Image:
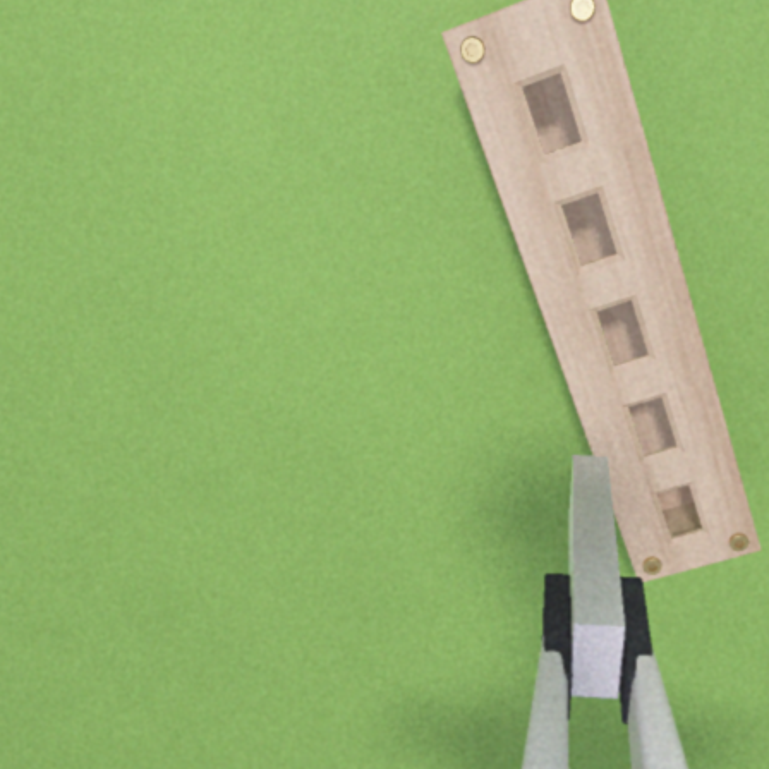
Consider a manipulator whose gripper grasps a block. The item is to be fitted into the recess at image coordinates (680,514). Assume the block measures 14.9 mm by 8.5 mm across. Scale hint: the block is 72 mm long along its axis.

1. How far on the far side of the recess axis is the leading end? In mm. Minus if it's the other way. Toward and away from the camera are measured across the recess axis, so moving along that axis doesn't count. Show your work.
Leading end at (588, 483), recess at (680, 514)
Gap along the axis ≈ 25.7 mm
Pushed straight in, it lands at (585, 437)
Its miss has a component of 90.2 px towards the camera
Scale that way ≈ 3.17 px/mm
Offset = 90.2 / 3.17 = 28.5 mm
So: -28.5

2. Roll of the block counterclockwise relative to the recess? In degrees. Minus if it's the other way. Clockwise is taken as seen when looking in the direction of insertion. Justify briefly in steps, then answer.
Across its leading end, its midline runs from (571, 482) to (605, 484)
Matched to the recess, that would run from (571, 488) to (604, 478)
So it's rolled about 22° clockwise
So: -22

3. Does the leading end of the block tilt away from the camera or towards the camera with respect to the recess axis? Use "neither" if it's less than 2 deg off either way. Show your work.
If it were straight, the block would be seen about 29° from end-on
It's seen about 25° from end-on
Its tail end leans 29 - 25 = 4° towards the camera, so its leading end points away from the camera
So: Away

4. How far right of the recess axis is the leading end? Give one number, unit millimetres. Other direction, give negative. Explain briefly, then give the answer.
Leading end at (588, 483), recess at (680, 514)
Gap along the axis ≈ 25.7 mm
Pushed straight in, it lands at (585, 437)
Its miss has a component of 82.1 px left
Scale that way ≈ 3.63 px/mm
Offset = 82.1 / 3.63 = 22.6 mm
So: -22.6
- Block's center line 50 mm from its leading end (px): (593, 593)
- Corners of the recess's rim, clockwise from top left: (657, 496), (689, 487), (703, 532), (672, 541)
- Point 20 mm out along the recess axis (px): (689, 553)
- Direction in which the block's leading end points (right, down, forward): [0.03, -0.39, 0.92]
